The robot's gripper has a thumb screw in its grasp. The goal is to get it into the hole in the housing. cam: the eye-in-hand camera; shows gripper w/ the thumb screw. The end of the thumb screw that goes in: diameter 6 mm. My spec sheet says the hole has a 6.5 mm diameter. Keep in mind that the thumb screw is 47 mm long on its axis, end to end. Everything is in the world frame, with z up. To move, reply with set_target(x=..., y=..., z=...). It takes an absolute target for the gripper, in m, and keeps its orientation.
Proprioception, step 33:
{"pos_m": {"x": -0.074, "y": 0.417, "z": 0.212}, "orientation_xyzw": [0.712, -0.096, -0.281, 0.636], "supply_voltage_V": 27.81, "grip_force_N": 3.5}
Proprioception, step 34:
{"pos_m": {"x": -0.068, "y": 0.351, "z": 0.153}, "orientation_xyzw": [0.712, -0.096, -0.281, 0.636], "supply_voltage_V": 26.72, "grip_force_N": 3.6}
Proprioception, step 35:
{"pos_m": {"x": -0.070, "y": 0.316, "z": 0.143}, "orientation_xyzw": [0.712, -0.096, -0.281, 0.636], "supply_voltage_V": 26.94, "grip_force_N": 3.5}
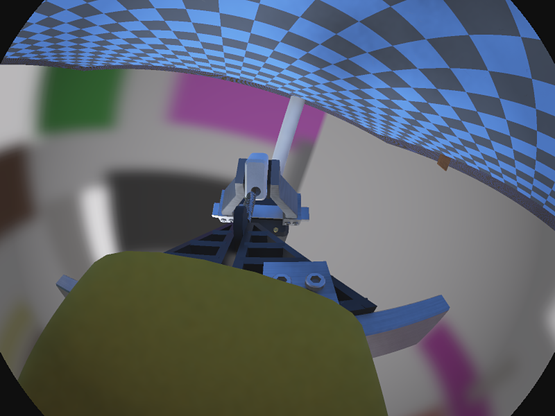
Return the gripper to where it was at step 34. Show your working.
Now at {"x": -0.070, "y": 0.316, "z": 0.143}
Move by {"x": 0.002, "y": 0.035, "z": 0.010}
x: -0.070 + 0.002 = -0.068
y: 0.316 + 0.035 = 0.351
z: 0.143 + 0.010 = 0.153
Answer: set_target(x=-0.068, y=0.351, z=0.153)
